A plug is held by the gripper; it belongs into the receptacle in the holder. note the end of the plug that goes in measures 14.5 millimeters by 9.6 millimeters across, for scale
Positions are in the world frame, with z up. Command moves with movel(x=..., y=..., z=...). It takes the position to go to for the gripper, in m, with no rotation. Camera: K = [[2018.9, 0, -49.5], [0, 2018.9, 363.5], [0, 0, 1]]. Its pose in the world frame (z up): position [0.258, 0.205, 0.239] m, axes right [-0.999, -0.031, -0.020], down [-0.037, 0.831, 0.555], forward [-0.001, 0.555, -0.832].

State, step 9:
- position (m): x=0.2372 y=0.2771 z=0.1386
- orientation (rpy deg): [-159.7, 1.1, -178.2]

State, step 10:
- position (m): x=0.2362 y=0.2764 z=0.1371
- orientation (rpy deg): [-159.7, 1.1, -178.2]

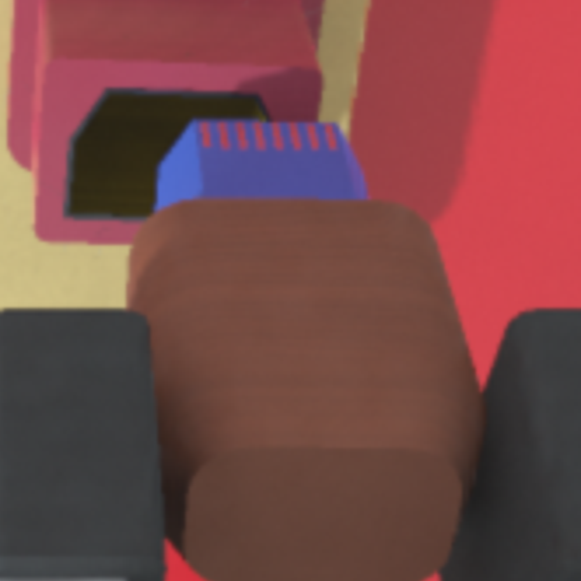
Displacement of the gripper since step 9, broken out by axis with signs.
x=-0.0010 y=-0.0007 z=-0.0015
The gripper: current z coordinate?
0.1371 m
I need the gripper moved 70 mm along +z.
movel(x=0.2362, y=0.2764, z=0.2071)
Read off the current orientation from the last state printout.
[-159.7, 1.1, -178.2]
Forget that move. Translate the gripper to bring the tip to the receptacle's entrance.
movel(x=0.2420, y=0.2766, z=0.1341)
